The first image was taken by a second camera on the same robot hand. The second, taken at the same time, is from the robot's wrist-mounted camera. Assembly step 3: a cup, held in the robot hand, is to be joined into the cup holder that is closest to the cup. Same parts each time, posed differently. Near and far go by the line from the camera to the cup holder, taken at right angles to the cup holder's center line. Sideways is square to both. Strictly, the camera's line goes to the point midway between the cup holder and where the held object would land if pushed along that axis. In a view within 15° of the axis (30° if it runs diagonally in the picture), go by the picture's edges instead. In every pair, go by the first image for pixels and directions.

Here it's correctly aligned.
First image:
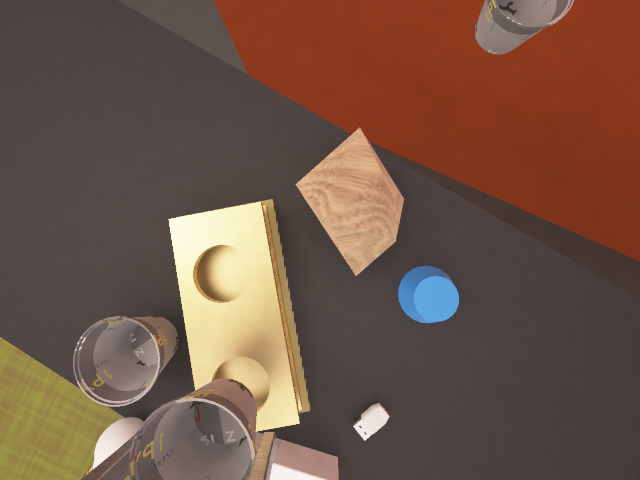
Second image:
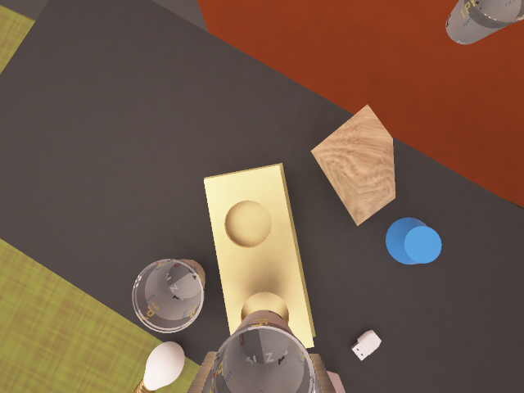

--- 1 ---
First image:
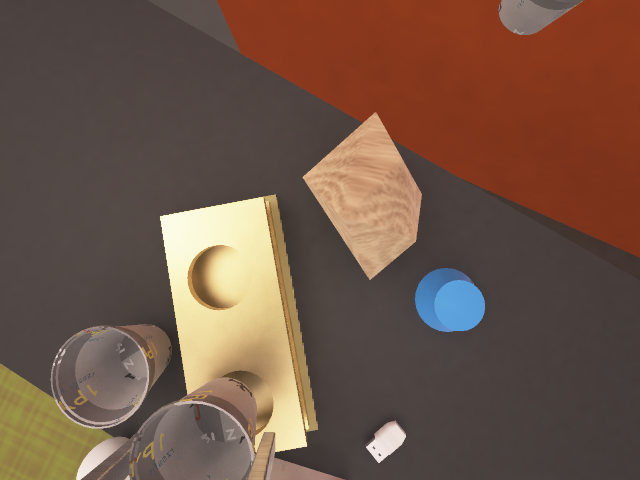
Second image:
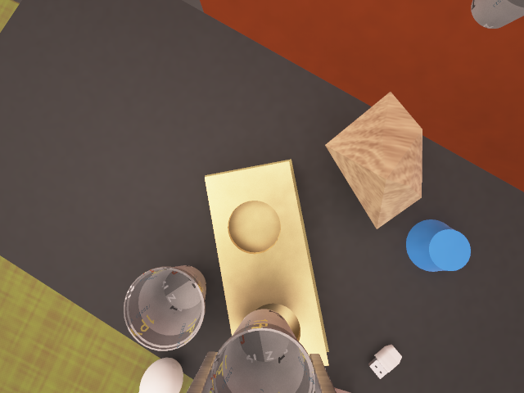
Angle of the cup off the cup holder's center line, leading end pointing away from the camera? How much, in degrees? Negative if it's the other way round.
-2
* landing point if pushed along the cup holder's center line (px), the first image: [229, 402]
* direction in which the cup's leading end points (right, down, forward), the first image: [0.02, 0.02, 1.00]

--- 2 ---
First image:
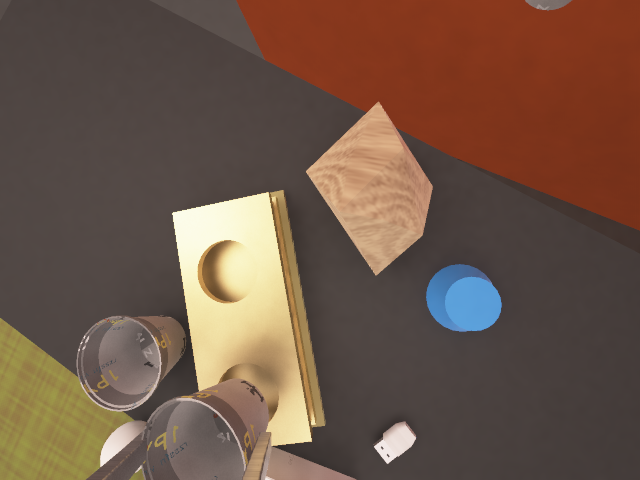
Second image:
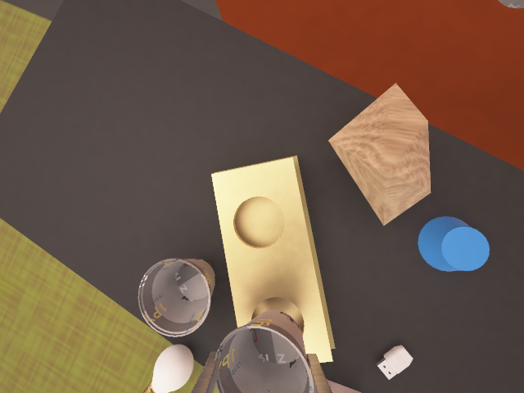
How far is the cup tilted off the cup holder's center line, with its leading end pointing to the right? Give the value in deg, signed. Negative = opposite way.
7
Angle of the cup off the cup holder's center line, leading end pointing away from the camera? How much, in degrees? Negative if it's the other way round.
-6
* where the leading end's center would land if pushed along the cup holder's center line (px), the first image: [247, 400]
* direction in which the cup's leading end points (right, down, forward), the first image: [0.27, 0.04, 0.96]
